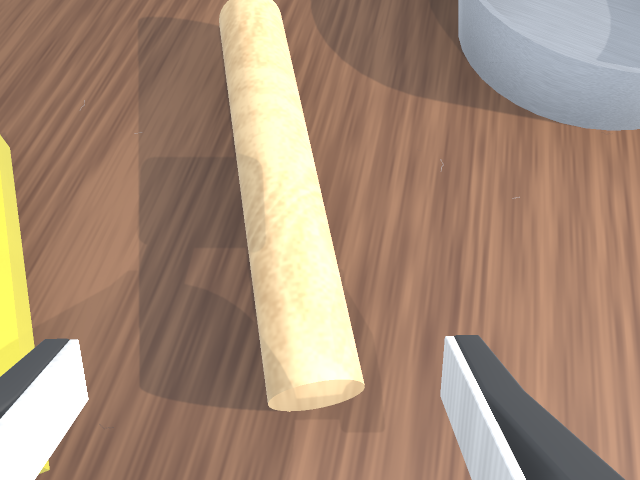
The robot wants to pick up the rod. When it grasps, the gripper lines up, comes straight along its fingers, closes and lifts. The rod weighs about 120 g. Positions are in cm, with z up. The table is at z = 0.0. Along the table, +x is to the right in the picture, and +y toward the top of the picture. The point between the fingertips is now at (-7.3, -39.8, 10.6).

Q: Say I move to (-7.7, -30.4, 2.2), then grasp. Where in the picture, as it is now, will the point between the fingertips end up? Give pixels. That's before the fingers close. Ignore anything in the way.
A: (285, 210)

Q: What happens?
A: It's held firmly, and lifts cleanly.

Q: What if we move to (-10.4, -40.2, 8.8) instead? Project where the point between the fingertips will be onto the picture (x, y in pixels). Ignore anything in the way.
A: (125, 414)

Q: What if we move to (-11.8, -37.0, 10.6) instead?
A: (59, 238)

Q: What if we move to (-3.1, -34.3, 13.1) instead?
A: (478, 61)

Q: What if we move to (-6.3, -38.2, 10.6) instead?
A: (318, 289)
